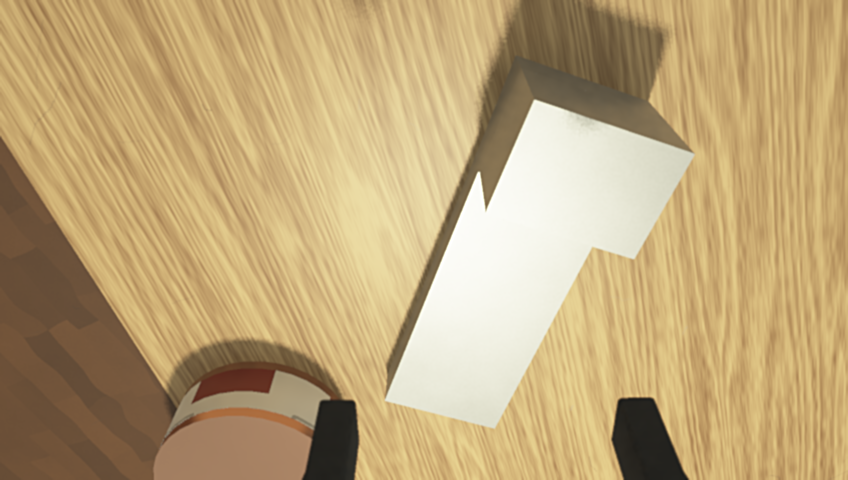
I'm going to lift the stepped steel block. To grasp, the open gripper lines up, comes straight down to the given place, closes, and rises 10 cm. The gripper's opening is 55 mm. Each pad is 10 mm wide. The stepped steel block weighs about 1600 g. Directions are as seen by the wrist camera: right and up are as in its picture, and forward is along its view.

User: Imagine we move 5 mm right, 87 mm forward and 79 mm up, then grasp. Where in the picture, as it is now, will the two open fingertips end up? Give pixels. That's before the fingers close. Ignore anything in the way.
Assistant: (398, 125) and (558, 123)

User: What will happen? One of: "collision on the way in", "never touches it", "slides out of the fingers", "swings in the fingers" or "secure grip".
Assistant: collision on the way in
